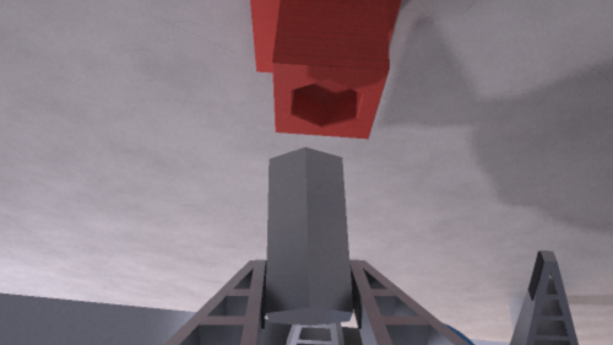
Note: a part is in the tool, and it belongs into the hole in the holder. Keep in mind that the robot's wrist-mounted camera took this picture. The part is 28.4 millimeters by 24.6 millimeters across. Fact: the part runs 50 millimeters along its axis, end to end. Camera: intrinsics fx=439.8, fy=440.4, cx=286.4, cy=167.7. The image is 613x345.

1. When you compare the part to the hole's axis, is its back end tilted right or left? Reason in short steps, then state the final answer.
Tip at (305, 168)
30 mm back along its center line: (307, 251)
If it were straight, that would be at (299, 251)
The difference has a component of 8.0 px right
At about 3.17 px/mm, that's 8.0 / 3.17 = 2.5 mm
Its back end leans asin(2.5 / 30) = 5° that way, so its tip points left
=> right
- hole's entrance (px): (325, 105)
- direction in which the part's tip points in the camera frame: [0.00, -0.88, 0.48]
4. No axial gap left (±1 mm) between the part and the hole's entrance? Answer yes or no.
no
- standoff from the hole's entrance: 26.9 mm
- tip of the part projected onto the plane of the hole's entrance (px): (310, 105)
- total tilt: 5°
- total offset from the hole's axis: 5.8 mm
